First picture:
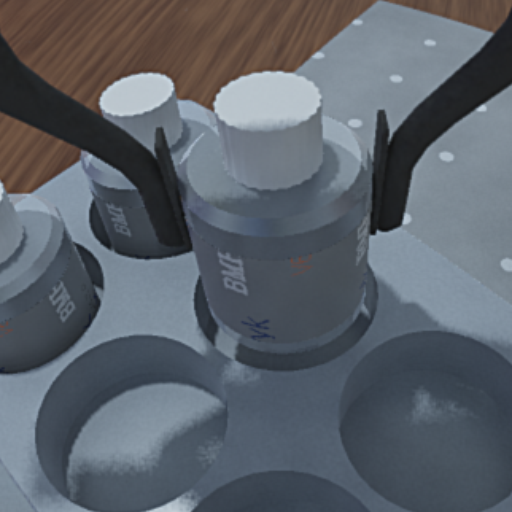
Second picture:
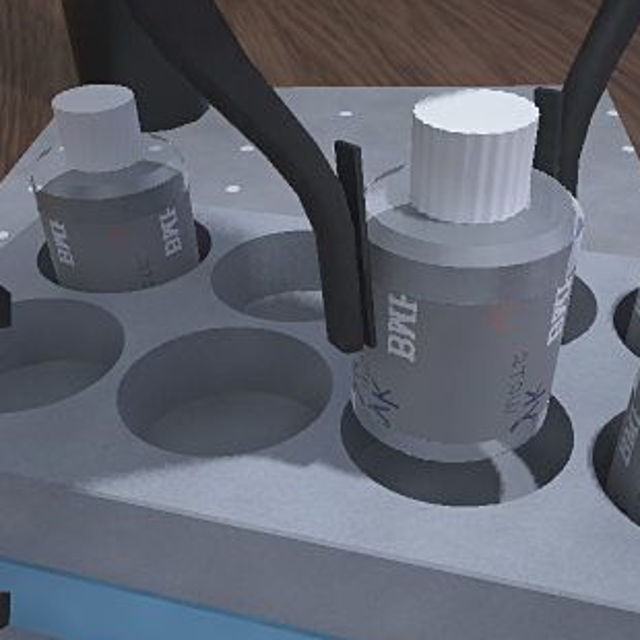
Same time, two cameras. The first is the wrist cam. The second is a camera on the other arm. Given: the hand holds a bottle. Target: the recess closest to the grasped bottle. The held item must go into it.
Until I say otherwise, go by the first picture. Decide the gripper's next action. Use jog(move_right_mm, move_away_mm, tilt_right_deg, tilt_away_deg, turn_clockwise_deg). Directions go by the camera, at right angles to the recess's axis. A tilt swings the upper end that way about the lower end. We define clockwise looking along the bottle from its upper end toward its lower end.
jog(-0.2, 2.4, 0, 0, 0)
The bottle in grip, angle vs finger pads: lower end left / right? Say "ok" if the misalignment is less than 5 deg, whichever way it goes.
ok
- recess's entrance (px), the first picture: (285, 291)
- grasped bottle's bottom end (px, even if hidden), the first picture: (286, 292)
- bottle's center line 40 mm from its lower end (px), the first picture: (272, 146)
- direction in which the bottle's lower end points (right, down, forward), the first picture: [0.10, 0.50, 0.86]
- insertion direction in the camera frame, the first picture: [0.09, 0.50, 0.86]
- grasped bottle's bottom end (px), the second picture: (447, 407)
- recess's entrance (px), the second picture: (455, 426)
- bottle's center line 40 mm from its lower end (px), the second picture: (469, 181)
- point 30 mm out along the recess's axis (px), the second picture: (471, 270)
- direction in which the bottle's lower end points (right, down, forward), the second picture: [0.02, 0.71, 0.70]
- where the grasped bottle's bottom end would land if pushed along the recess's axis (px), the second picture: (446, 419)
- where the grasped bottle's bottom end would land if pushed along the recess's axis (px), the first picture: (286, 300)
